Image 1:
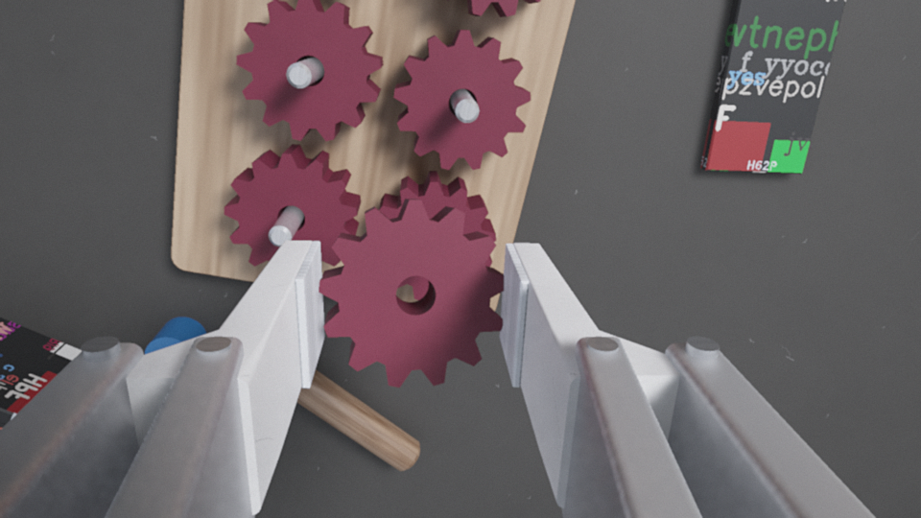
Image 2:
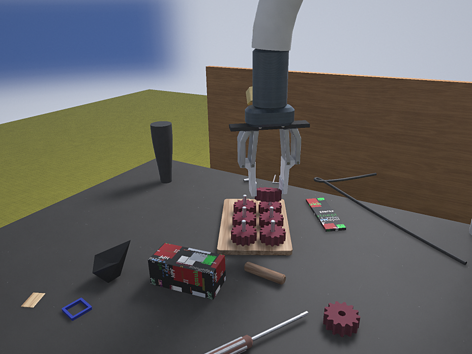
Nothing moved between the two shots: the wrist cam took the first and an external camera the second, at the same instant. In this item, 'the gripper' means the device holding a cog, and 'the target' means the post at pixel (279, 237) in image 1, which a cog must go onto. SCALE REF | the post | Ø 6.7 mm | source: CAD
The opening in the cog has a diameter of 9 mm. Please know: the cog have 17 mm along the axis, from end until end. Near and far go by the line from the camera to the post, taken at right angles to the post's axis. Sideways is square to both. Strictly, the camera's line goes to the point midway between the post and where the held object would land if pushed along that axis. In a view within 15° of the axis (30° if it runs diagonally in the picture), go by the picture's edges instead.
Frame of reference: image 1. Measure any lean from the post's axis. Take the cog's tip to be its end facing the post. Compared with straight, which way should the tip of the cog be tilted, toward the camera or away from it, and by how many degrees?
Toward the camera, 15°

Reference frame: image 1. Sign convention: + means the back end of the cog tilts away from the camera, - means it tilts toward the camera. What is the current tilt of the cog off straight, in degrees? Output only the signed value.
-15

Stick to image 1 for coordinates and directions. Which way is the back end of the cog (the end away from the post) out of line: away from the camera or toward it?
Toward it

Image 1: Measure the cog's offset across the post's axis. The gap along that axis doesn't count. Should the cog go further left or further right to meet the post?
left

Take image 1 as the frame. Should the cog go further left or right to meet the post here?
left

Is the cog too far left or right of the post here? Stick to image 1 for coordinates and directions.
right
